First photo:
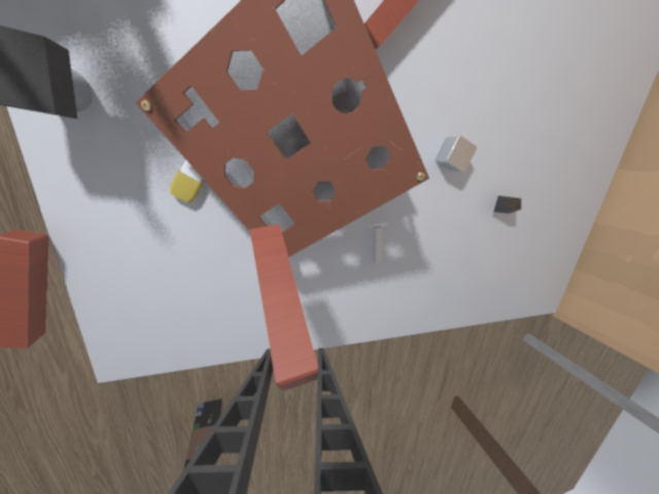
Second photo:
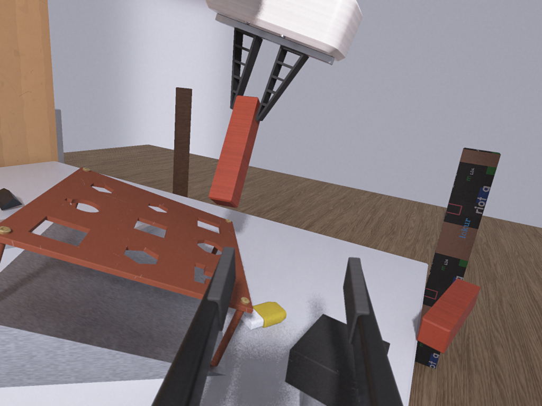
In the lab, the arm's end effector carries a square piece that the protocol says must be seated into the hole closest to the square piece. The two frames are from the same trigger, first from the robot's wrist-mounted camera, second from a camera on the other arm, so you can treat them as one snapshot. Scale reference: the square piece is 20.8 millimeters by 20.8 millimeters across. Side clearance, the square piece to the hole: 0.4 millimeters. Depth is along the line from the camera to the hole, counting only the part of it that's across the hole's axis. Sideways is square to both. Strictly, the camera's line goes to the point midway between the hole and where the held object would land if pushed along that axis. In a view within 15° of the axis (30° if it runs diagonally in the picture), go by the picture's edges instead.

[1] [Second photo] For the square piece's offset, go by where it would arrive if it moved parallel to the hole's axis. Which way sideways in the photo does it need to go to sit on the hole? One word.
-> left
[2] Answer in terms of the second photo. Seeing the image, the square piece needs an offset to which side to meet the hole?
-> The left
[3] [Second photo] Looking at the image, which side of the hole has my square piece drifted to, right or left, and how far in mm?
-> Right, 3 mm
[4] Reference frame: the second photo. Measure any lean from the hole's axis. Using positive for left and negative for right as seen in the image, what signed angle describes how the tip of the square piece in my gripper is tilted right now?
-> -8°
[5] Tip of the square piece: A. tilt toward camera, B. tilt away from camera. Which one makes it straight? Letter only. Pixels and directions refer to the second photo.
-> B
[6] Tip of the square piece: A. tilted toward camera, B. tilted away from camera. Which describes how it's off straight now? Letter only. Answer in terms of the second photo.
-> A
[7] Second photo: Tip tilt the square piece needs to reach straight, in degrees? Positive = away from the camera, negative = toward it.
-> +27°
